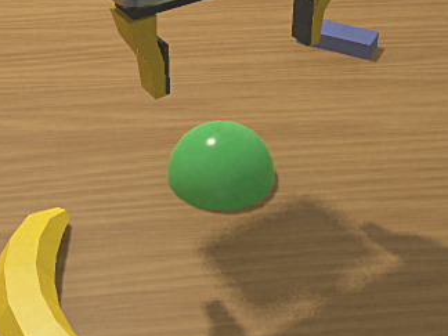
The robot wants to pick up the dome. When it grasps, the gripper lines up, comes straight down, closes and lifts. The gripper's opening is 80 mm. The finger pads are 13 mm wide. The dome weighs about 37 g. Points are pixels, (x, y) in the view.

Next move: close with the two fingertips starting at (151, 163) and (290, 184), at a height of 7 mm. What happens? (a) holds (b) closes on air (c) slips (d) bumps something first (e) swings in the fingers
a
